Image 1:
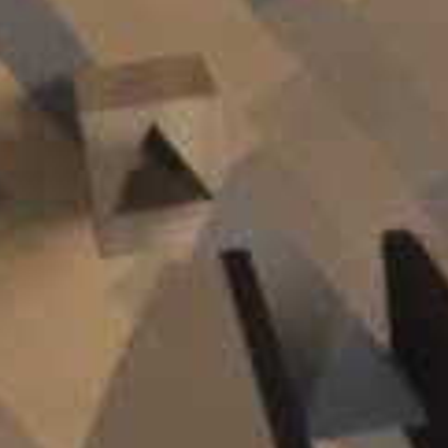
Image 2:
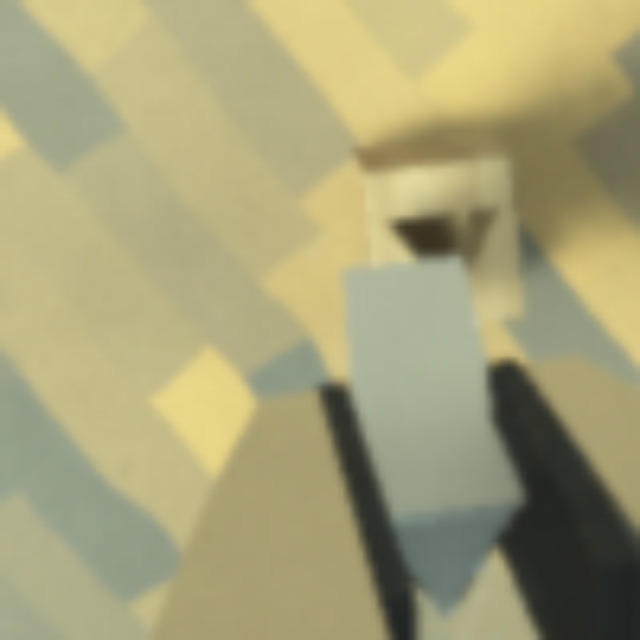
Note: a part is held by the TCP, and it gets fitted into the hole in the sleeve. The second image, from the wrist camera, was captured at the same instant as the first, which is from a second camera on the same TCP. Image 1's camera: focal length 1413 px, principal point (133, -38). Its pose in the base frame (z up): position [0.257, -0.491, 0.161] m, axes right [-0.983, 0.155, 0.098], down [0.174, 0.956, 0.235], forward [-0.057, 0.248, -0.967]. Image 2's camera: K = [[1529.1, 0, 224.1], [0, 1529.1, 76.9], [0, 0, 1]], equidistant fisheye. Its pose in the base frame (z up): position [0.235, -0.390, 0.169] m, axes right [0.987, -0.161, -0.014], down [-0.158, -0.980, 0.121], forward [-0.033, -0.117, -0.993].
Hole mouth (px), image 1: (159, 178)
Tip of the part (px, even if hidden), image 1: (234, 225)
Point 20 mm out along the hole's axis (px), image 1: (183, 257)
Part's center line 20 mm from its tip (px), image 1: (280, 286)
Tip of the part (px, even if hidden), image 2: (403, 291)
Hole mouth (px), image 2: (446, 246)
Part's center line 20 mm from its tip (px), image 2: (419, 389)
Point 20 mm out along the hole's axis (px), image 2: (474, 296)
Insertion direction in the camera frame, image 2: [0.01, -0.12, 0.99]
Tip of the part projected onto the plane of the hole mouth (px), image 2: (389, 254)
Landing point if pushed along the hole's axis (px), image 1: (212, 170)

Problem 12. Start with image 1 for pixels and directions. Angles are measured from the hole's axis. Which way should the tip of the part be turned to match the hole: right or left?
Right

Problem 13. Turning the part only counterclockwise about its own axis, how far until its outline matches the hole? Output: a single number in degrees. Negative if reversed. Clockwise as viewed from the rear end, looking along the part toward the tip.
1

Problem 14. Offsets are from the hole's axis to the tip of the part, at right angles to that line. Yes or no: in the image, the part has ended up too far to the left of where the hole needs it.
No

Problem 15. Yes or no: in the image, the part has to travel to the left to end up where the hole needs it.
Yes

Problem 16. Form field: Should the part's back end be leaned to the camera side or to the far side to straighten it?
The back end should be leaned 8° to the far side.

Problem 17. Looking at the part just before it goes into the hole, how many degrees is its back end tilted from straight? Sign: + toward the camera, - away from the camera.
+8°
